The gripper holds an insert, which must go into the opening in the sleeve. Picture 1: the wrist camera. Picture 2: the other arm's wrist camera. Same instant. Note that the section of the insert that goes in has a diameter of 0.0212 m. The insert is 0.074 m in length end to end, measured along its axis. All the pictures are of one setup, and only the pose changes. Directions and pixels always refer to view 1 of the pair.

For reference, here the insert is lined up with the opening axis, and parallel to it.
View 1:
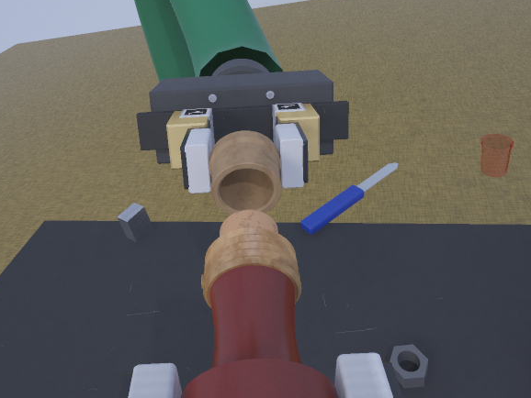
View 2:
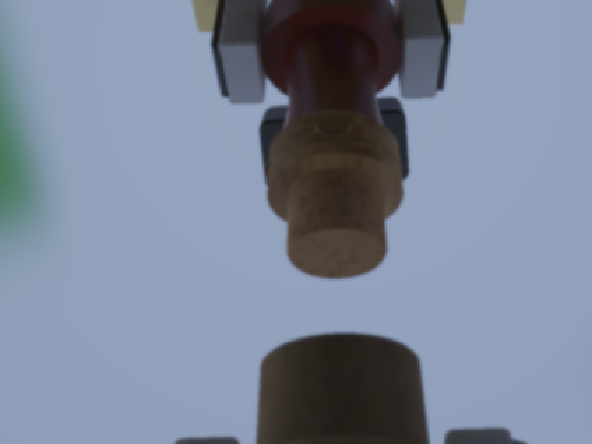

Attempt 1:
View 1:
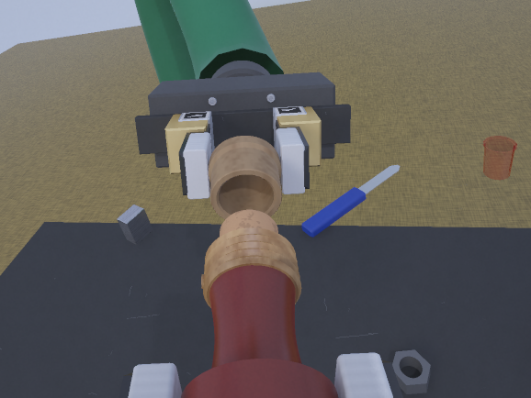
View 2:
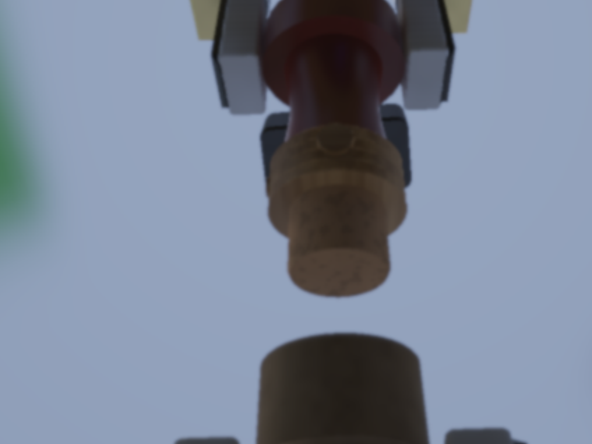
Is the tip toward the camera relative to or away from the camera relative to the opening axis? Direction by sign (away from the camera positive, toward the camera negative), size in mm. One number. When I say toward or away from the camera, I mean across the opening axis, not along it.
+0.1
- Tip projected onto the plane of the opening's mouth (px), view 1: (247, 198)

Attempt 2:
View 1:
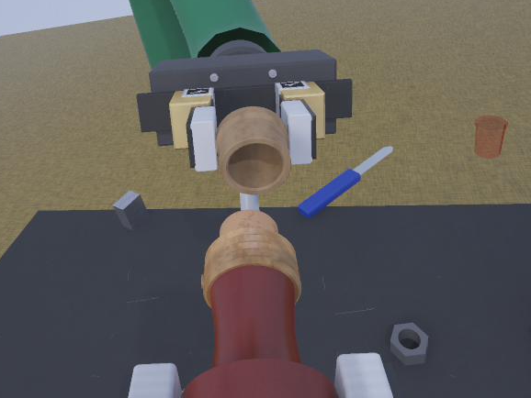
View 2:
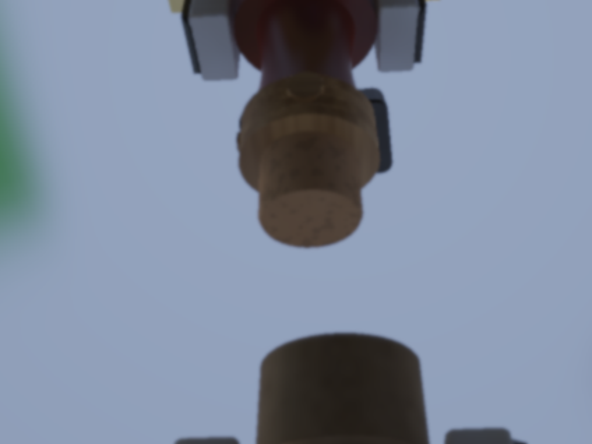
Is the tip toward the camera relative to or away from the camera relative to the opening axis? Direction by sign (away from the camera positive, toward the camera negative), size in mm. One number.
+9.4
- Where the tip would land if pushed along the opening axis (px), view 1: (244, 187)

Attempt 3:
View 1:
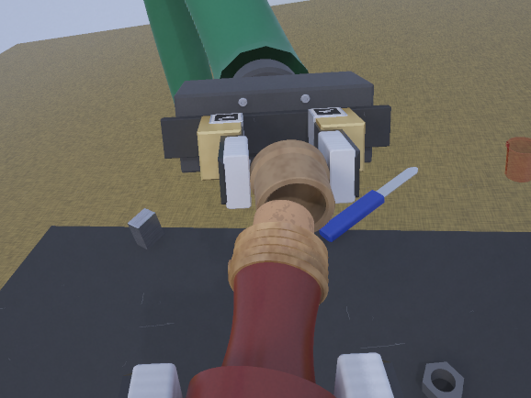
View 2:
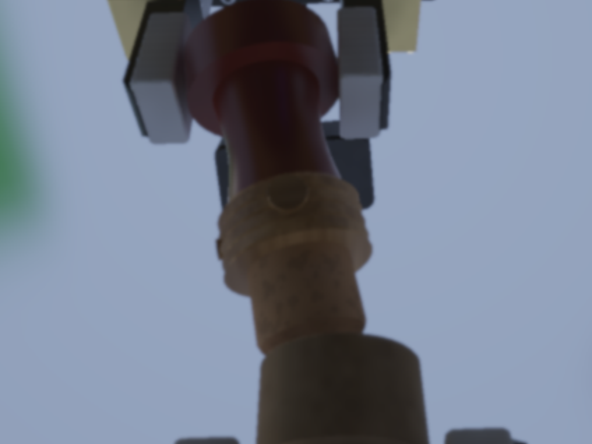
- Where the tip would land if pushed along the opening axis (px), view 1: (282, 210)

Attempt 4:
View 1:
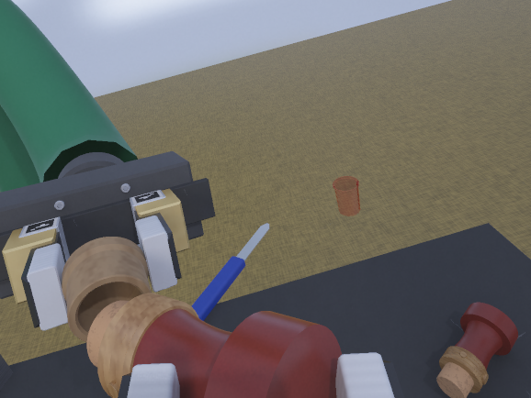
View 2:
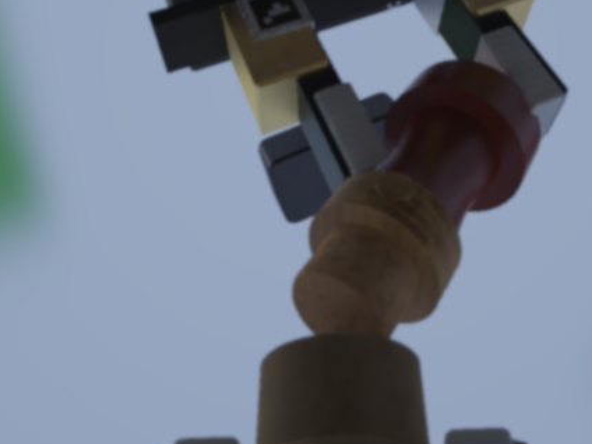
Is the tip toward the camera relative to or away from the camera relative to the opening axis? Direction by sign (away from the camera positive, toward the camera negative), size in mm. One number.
+1.8
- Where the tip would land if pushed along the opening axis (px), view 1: (111, 315)
